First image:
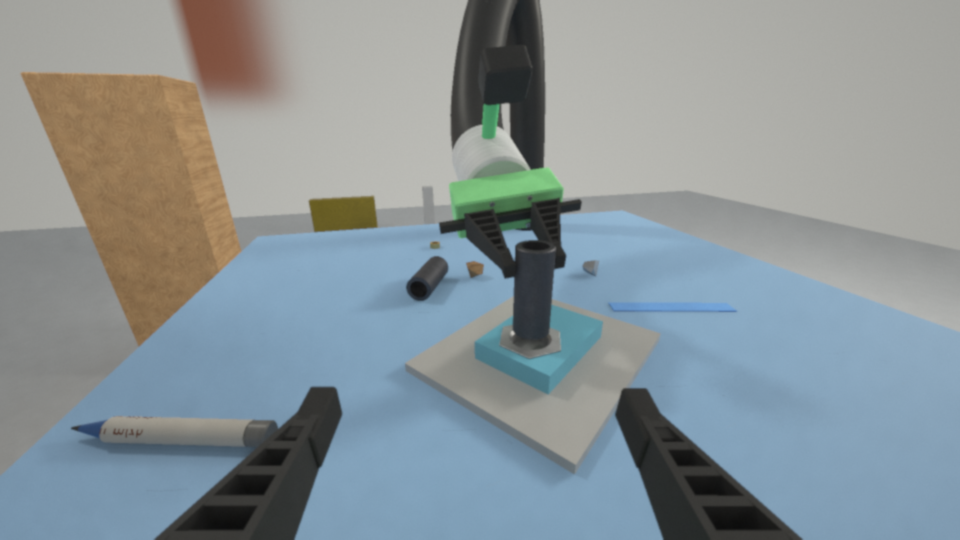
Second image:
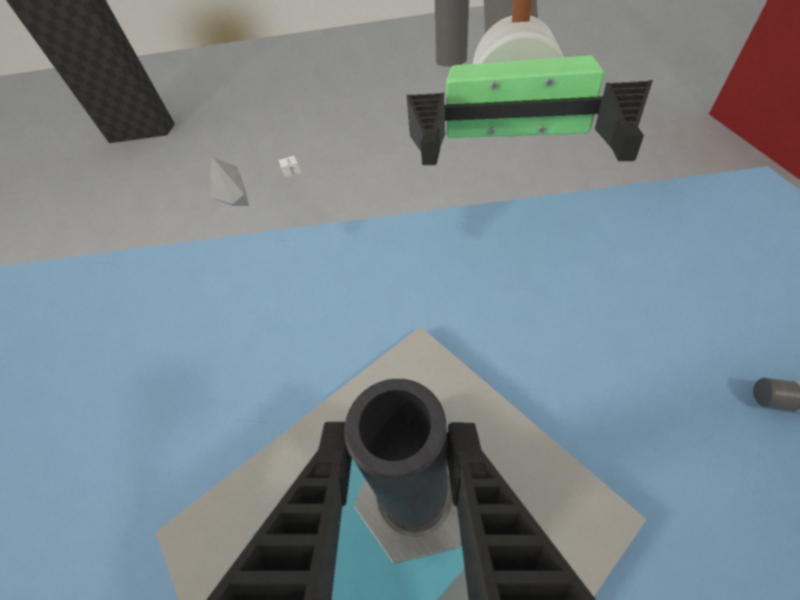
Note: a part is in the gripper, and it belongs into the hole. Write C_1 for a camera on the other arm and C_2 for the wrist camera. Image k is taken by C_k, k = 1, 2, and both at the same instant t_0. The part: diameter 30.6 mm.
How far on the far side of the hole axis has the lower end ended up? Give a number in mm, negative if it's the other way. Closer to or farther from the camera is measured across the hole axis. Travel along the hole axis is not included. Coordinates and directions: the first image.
0
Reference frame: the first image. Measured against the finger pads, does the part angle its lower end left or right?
left
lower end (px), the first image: (530, 329)
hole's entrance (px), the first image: (530, 337)
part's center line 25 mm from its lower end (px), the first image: (532, 302)
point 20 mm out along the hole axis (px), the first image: (531, 316)
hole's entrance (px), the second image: (414, 492)
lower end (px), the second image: (413, 487)
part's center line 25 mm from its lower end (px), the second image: (408, 470)
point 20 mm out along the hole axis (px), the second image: (410, 480)
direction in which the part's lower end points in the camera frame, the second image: [0.10, 0.64, 0.76]
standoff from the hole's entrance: 8 mm
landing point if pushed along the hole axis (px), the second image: (414, 491)
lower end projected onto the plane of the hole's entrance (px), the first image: (530, 337)
